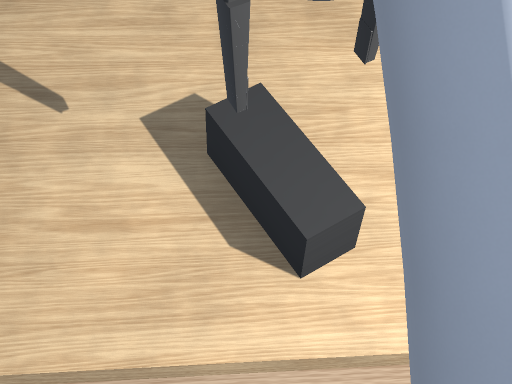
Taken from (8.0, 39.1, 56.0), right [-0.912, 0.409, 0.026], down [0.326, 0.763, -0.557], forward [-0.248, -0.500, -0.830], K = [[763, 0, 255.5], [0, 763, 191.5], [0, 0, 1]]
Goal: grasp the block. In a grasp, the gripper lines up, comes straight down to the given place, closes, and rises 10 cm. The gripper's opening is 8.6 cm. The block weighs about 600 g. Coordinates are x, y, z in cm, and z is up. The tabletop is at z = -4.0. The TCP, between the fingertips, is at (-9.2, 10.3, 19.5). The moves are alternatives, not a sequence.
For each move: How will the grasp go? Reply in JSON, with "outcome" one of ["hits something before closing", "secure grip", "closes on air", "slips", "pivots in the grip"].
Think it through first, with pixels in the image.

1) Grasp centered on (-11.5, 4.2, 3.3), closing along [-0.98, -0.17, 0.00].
Open fingertips: (239, 172) and (320, 128)
Their height above the table: 7.3 cm
Way in: clear.
Between the pads: nothing. They close 0.4 cm short of it.
Answer: {"outcome": "closes on air"}

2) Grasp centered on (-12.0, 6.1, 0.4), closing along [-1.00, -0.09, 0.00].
Open fingertips: (250, 203) and (333, 165)
Their height above the table: 4.4 cm
Way in: clear.
The fingers overlap it by 2.4 cm from their tips.
Width at the pads: 6.0 cm
Once gripped, the pads press on it head-on.
Weight: about 600 g
Center of mass: (280, 178), 1.7 cm horizontally from the middle of where it's gripped
The pads can hold that.
Answer: {"outcome": "secure grip"}

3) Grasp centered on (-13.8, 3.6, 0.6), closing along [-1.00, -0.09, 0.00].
Open fingertips: (257, 173) and (338, 137)
Their height above the table: 4.6 cm
Way in: a finger hits the block at (253, 154).
Answer: {"outcome": "hits something before closing"}
